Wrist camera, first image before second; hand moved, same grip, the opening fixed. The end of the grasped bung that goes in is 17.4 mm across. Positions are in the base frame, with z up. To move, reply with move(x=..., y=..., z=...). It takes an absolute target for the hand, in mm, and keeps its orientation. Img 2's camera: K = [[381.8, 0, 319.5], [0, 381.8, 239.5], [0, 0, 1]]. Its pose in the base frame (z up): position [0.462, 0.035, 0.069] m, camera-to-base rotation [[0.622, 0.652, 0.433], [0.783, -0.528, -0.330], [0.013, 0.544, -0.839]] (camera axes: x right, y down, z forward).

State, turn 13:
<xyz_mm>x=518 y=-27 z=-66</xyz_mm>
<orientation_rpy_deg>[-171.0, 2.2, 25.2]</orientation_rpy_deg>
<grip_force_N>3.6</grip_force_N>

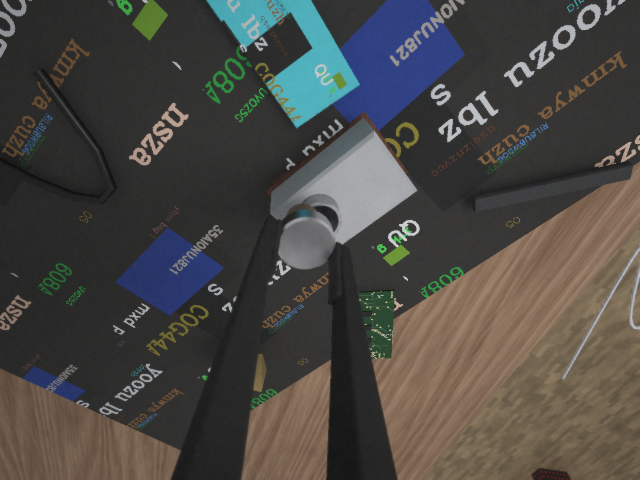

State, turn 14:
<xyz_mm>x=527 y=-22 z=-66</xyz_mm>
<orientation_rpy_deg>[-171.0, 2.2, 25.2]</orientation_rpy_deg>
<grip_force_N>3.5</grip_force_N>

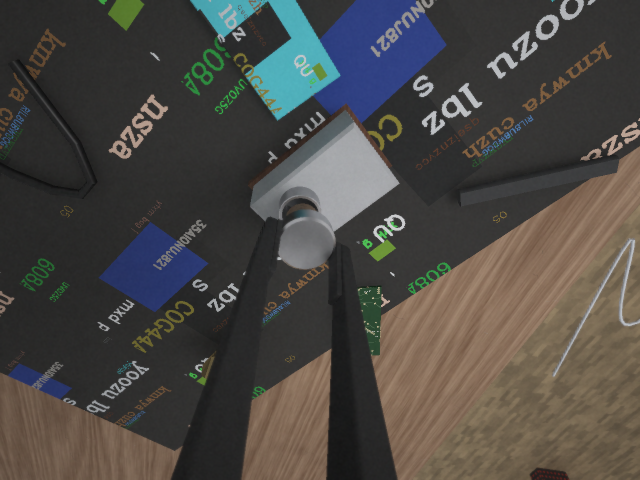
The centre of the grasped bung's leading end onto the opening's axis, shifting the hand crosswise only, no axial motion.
move(x=526, y=-22, z=-66)
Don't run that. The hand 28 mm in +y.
move(x=527, y=6, z=-66)
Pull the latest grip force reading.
3.5 N
